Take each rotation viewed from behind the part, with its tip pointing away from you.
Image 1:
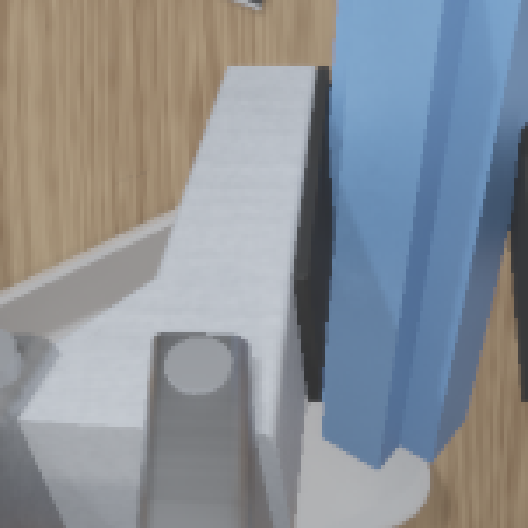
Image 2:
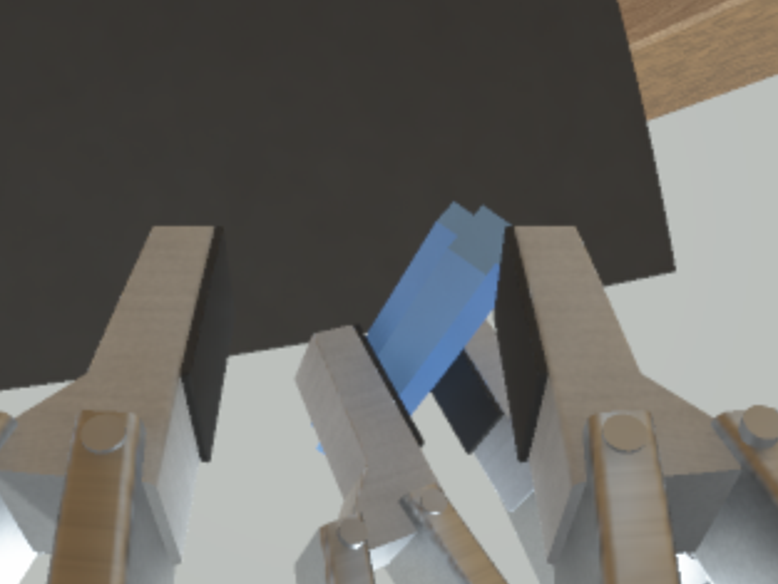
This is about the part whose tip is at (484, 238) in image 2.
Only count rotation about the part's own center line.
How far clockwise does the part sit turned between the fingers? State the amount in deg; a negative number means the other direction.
32
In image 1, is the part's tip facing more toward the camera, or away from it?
away
